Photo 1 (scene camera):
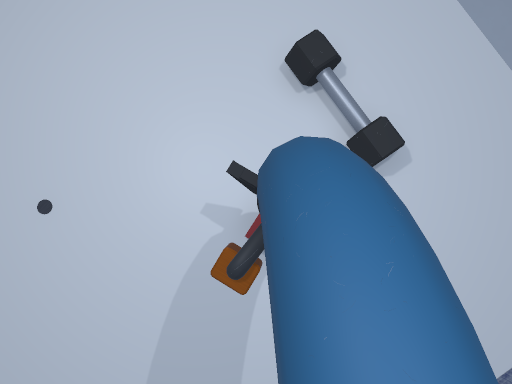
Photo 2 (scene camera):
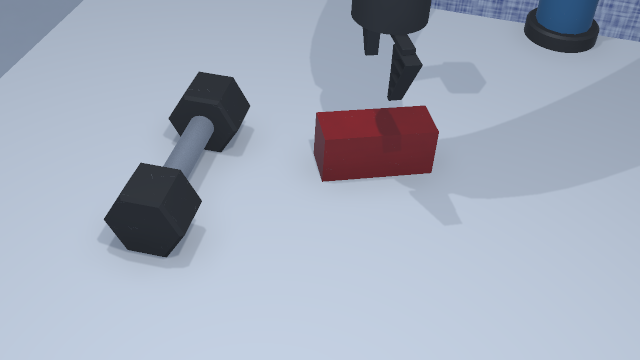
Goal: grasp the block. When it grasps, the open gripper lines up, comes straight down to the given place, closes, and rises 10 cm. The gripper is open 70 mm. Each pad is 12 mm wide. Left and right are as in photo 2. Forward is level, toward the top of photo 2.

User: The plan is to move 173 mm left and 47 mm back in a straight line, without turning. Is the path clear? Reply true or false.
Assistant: true
